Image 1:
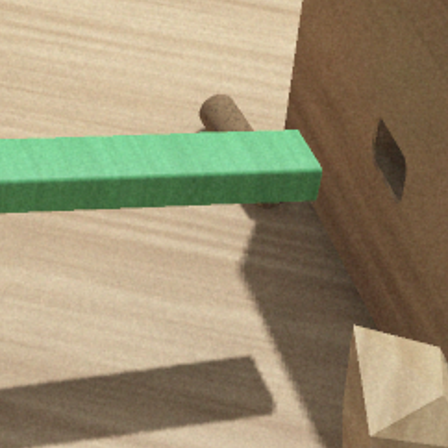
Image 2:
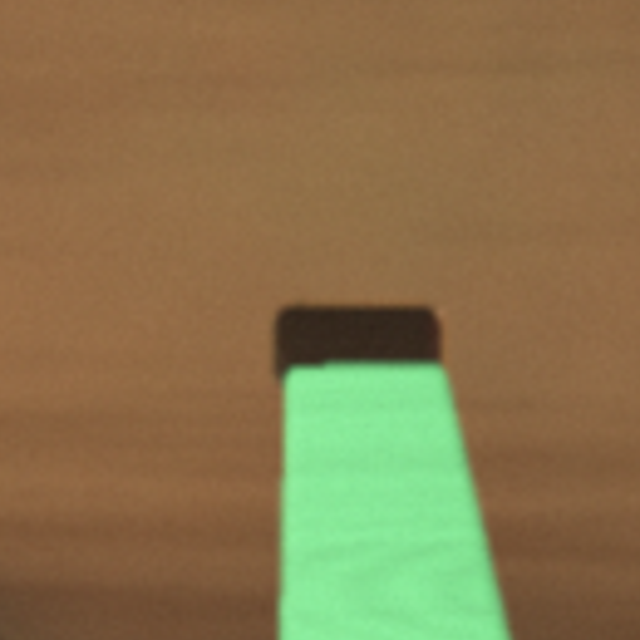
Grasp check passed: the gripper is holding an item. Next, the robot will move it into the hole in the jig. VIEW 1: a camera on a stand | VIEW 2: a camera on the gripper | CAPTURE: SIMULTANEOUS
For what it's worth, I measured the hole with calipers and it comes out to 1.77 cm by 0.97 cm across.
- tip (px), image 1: (305, 164)
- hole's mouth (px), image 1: (388, 160)
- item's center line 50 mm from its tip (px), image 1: (55, 174)
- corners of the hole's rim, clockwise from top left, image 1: (377, 114), (407, 163), (399, 206), (370, 156)
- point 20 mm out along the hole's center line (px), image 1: (289, 166)
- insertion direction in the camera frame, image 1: [0.98, -0.08, 0.19]
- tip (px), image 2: (367, 405)
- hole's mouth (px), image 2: (358, 349)
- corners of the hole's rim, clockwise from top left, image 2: (273, 305), (442, 306), (441, 393), (273, 393)
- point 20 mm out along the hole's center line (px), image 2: (355, 425)
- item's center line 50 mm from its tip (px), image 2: (391, 633)
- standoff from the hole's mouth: 17.2 mm
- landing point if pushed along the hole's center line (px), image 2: (368, 341)
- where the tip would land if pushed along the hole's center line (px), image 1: (390, 159)

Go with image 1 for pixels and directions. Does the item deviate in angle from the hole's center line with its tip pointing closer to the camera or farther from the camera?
farther

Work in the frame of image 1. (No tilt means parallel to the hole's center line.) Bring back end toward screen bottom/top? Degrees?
Toward screen bottom, 2°

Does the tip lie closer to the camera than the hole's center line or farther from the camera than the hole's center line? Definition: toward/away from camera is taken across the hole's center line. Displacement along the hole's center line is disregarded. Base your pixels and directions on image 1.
closer

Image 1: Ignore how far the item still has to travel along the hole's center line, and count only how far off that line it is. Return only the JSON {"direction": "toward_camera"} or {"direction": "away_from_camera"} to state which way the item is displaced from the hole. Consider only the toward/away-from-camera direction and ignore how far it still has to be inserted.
{"direction": "toward_camera"}

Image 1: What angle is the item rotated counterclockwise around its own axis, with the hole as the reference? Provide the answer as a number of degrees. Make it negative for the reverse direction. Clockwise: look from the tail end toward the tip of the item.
+1

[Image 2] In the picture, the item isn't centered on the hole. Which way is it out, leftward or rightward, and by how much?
Rightward, 1.0 mm

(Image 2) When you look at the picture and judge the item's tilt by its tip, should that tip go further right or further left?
The tip should go further right.

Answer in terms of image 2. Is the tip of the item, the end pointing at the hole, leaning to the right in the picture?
No

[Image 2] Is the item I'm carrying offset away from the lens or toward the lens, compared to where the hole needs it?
It's offset toward the lens.
